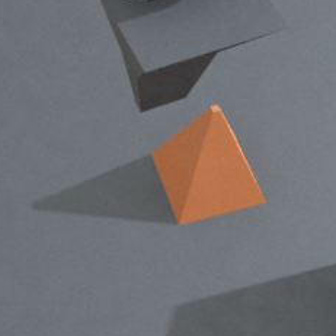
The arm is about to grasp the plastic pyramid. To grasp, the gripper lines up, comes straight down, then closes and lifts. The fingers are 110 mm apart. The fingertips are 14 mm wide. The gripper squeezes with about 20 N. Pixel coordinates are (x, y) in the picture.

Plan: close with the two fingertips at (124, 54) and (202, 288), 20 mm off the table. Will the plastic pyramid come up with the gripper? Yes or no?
No
